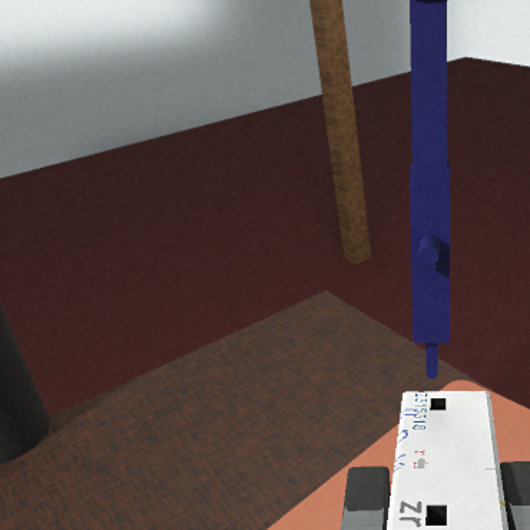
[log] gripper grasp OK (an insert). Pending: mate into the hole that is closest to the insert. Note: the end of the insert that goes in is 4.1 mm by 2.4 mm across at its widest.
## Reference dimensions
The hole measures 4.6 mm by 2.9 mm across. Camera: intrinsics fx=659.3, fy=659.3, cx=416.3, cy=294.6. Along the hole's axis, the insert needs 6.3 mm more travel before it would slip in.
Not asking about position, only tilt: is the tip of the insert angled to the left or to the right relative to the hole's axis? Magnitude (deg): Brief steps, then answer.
Tip at (432, 376)
50 mm back along its center line: (429, 122)
If it were straight, that would be at (427, 122)
The difference has a component of 2.7 px to the right
At about 5.65 px/mm, that's 2.7 / 5.65 = 0.5 mm
Its tail end leans asin(0.5 / 50) = 1° that way, so its tip points to the left
So: Left, 1°

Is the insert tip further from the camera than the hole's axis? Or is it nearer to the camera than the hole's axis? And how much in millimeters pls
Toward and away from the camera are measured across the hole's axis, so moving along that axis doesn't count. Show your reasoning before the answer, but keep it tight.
Tip at (432, 376), hole at (438, 403)
Gap along the axis ≈ 6.3 mm
Pushed straight in, it lands at (432, 403)
Its miss has a component of 0.4 px further from the camera
Scale that way ≈ 2.42 px/mm
Offset = 0.4 / 2.42 = 0.2 mm
So: Further, 0.2 mm

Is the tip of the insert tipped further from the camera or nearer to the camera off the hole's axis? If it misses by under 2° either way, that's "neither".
neither

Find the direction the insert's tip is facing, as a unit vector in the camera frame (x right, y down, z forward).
[0.02, 0.94, 0.34]

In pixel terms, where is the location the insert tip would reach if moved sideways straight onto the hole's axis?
(437, 376)

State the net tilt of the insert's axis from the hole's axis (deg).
1°
